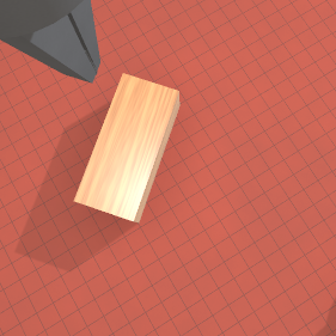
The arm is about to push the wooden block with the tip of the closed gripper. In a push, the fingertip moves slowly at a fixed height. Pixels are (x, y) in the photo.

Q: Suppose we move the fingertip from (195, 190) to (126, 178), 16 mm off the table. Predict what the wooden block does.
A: It slides, and turns clockwise by about 25° (seen from above).
